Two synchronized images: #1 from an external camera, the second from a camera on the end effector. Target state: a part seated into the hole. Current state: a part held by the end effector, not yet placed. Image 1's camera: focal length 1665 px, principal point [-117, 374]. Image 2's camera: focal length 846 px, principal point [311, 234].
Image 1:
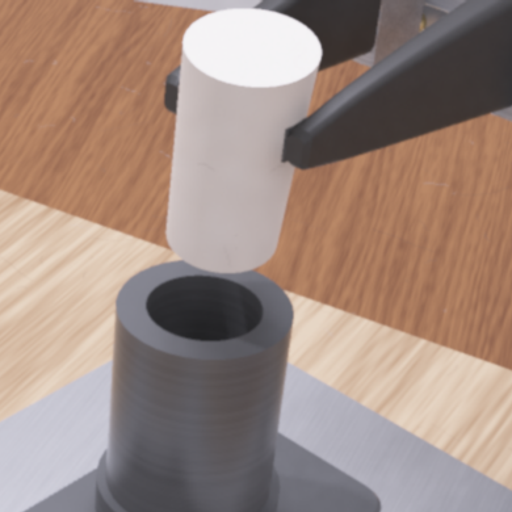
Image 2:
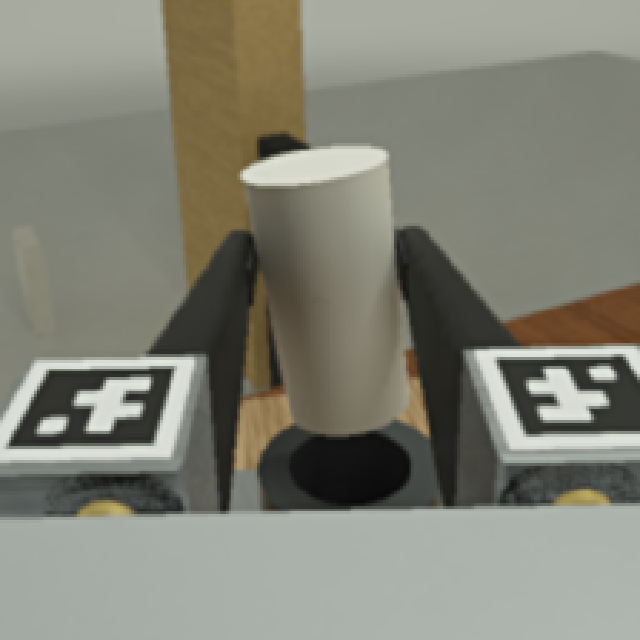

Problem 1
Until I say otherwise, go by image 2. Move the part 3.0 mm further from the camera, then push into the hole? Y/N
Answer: No. Swing the part's top 7 deg to the right and 5 deg nearer to the camera, pivoting on its leading end. Then make that move, and slide it straight in.
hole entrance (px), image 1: [204, 307]
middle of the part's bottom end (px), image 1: [221, 236]
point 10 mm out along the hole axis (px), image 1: [208, 265]
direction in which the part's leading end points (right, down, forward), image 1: [0.02, 0.70, 0.71]
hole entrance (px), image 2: [350, 464]
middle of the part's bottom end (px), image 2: [348, 403]
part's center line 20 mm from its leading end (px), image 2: [333, 299]
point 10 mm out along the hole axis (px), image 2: [349, 419]
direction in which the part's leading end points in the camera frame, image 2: [0.14, 0.95, 0.29]
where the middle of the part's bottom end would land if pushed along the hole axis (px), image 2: [349, 474]
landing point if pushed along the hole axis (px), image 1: [214, 302]
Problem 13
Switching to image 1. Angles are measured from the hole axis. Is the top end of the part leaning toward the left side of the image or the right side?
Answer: Right side
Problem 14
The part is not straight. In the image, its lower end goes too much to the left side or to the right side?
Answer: left
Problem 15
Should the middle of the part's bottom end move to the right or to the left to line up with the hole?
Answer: left
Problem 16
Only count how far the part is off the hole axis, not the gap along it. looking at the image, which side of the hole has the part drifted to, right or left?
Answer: right
